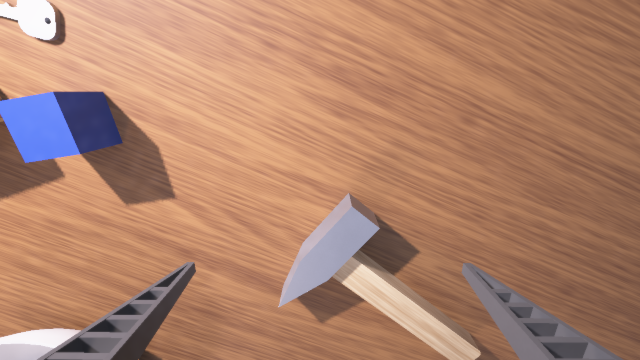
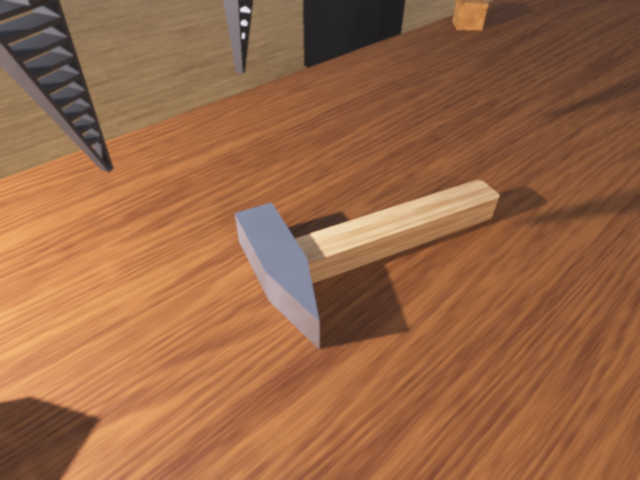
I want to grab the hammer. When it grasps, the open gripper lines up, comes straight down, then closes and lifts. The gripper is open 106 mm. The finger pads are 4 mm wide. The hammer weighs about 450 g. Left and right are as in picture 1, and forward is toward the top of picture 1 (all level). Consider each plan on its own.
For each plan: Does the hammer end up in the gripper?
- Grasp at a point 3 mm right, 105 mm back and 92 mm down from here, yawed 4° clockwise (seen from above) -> No
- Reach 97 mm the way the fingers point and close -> No
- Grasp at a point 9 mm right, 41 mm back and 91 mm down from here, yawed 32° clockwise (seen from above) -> Yes
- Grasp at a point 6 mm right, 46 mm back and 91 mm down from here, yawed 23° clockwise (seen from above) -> Yes
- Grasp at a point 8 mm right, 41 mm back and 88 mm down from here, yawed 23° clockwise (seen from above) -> Yes
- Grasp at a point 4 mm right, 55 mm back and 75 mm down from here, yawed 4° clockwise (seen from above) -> No
